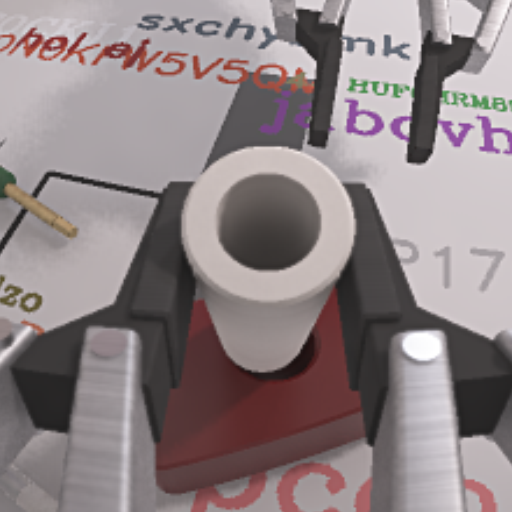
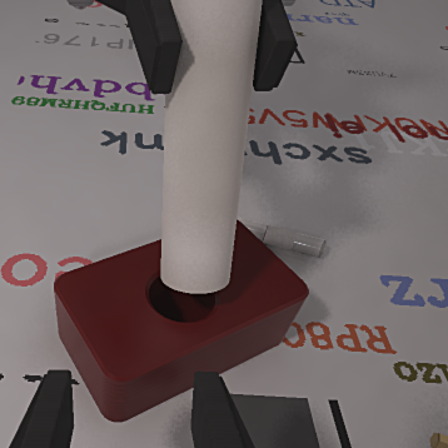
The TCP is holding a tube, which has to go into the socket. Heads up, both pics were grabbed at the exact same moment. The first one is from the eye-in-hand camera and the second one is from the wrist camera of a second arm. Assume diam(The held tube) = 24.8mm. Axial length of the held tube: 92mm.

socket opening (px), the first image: [273, 341]
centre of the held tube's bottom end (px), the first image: [262, 330]
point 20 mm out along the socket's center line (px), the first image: [275, 308]
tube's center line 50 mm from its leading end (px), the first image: [264, 290]
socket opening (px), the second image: [182, 293]
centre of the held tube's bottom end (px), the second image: [194, 276]
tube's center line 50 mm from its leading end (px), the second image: [205, 131]
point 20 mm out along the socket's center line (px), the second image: [191, 254]
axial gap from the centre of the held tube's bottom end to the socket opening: 8.0 mm
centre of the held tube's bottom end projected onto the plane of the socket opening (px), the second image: [191, 291]
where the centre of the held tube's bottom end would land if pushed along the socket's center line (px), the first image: [262, 343]
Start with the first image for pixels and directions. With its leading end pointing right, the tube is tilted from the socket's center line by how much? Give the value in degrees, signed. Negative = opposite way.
-1
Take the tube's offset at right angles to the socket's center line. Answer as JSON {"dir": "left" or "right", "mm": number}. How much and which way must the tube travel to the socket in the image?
{"dir": "right", "mm": 3.4}
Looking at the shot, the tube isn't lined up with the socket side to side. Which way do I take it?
Right
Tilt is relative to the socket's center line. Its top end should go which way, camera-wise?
Away from the camera.
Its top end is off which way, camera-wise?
Toward the camera.
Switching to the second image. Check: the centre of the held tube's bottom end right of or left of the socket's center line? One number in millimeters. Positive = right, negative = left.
2.9
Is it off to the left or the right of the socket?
right
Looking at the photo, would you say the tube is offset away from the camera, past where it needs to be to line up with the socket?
Yes
